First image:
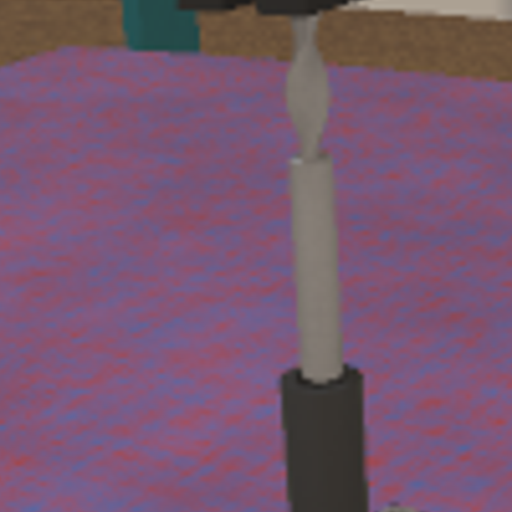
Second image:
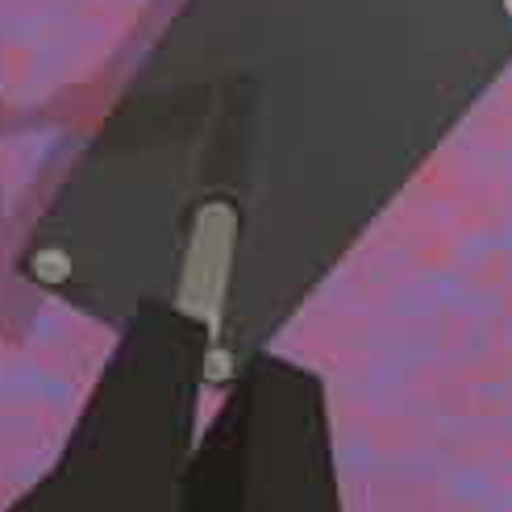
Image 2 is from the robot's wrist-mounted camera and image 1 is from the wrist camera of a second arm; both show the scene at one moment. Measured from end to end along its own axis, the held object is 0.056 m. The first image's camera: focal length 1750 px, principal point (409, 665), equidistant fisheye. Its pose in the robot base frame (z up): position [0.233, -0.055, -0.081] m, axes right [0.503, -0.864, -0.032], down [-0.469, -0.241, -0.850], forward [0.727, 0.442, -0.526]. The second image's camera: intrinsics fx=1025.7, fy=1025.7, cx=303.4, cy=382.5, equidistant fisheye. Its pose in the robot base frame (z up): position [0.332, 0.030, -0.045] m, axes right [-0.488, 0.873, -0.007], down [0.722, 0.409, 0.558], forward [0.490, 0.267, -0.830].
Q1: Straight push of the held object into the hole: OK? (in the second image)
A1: Yes. It's lined up and straight, so slide it straight in.
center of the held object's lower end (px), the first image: (322, 376)
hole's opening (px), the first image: (320, 377)
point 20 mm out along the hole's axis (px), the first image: (311, 203)
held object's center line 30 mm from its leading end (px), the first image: (308, 110)
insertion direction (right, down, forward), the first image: [0.03, 0.85, 0.53]
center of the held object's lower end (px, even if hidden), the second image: (216, 218)
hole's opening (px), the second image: (218, 218)
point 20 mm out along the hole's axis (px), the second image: (202, 302)
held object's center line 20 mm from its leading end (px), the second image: (199, 302)
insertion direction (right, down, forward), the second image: [0.01, -0.56, 0.83]
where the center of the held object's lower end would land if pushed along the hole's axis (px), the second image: (216, 217)
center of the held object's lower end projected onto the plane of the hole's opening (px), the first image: (322, 377)
